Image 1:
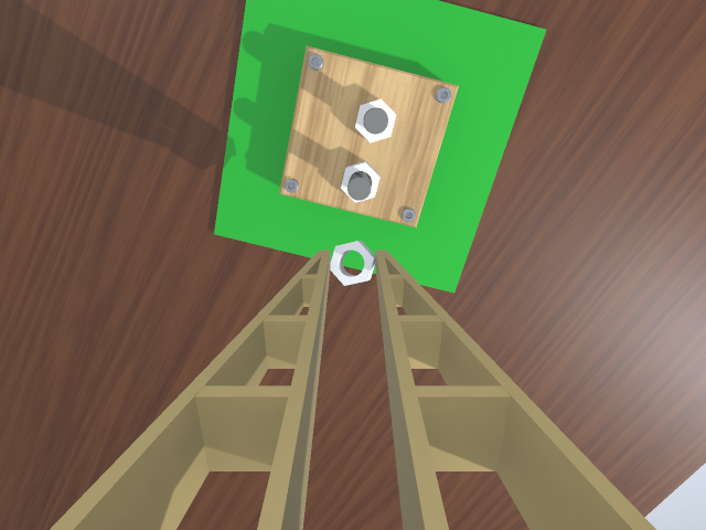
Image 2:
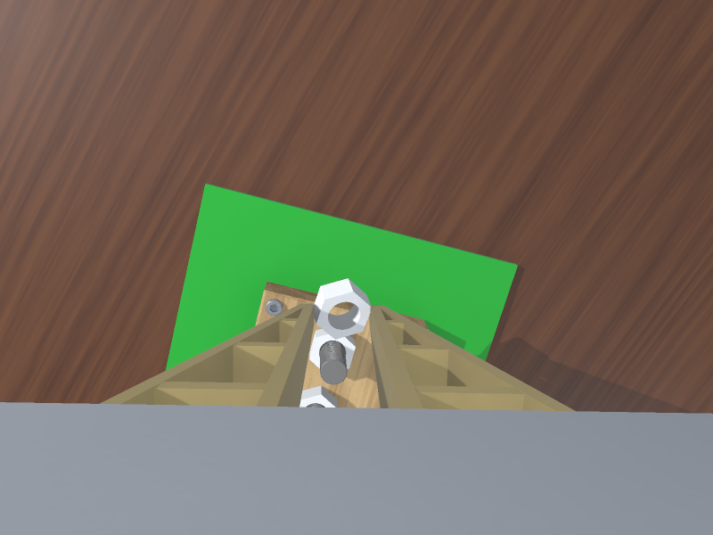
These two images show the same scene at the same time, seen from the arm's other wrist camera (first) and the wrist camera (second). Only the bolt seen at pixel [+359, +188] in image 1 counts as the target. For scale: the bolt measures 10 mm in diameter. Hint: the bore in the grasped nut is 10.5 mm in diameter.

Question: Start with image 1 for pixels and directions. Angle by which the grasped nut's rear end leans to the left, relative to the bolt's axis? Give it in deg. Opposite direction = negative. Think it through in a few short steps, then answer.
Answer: Leading end at [355, 262]
10 mm back along its center line: [350, 263]
If it were straight, that would be at [354, 270]
The difference has a component of 4.1 px to the left
At about 2.58 px/mm, that's 4.1 / 2.58 = 1.6 mm
Its rear end leans asin(1.6 / 10) = 9° that way, so its leading end points to the right
Final answer: 9
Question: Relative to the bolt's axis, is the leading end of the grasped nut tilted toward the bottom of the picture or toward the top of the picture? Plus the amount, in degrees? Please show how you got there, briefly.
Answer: Leading end at [355, 262]
10 mm back along its center line: [350, 263]
If it were straight, that would be at [354, 270]
The difference has a component of 6.7 px toward the top of the picture
At about 2.44 px/mm, that's 6.7 / 2.44 = 2.7 mm
Its rear end leans asin(2.7 / 10) = 16° that way, so its leading end points toward the bottom of the picture
Final answer: Down, 16 degrees
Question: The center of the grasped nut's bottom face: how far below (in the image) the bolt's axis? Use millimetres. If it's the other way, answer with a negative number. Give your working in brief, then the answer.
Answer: Leading end at [355, 262], bolt at [359, 188]
Gap along the axis ≈ 8.9 mm
Pushed straight on, it lands at [356, 256]
Its miss has a component of 67.3 px toward the bottom of the picture
Scale that way ≈ 2.34 px/mm
Offset = 67.3 / 2.34 = 28.8 mm
Final answer: 28.8
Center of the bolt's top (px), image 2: [333, 372]
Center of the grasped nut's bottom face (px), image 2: [339, 301]
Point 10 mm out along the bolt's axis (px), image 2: [334, 384]
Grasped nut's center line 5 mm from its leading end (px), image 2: [342, 310]
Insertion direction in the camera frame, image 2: [-0.06, -0.22, 0.97]
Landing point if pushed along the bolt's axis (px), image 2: [338, 294]
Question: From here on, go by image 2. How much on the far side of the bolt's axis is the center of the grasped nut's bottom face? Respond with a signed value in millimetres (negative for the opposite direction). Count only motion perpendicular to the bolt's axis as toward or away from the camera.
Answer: -28.6
